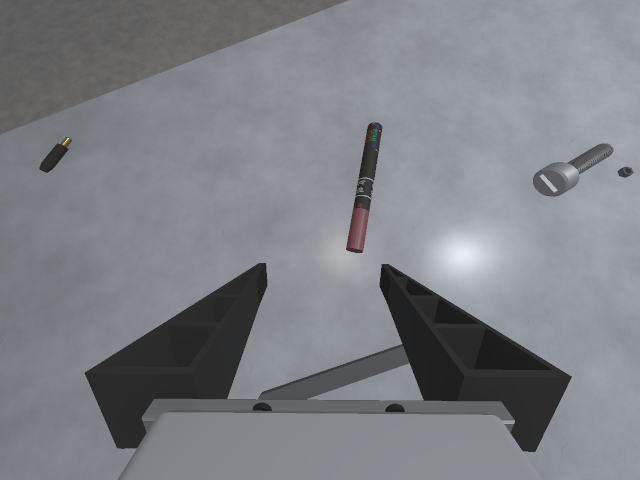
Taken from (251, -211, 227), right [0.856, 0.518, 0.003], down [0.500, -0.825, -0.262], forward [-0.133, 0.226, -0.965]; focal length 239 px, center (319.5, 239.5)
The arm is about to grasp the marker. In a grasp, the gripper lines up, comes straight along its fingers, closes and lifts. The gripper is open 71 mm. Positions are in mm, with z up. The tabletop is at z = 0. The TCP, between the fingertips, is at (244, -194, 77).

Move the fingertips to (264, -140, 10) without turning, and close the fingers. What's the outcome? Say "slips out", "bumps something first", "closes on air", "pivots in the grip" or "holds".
holds
